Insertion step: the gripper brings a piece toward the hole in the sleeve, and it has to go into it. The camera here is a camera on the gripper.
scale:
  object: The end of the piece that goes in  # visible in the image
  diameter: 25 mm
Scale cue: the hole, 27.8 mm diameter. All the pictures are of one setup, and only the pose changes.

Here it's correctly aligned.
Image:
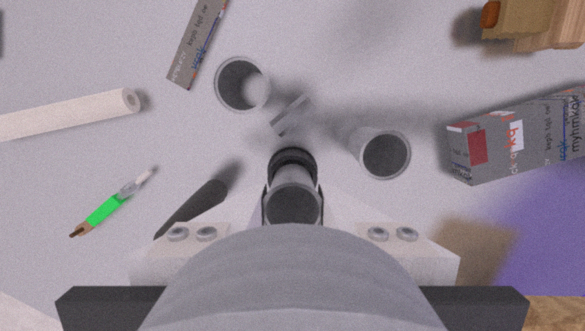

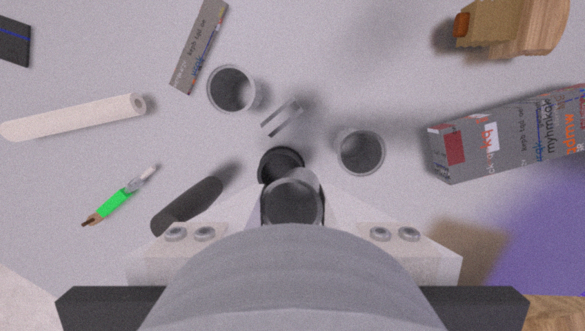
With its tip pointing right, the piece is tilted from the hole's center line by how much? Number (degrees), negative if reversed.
6
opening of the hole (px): (279, 175)

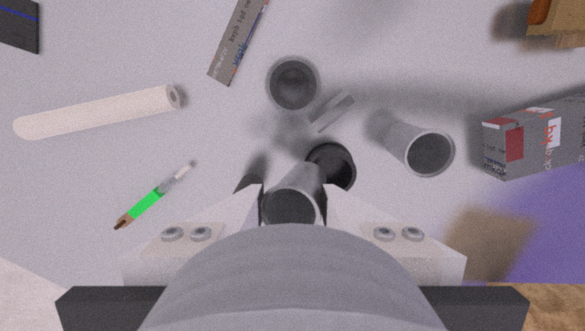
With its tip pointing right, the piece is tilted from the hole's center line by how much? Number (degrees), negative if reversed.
15
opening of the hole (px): (332, 175)
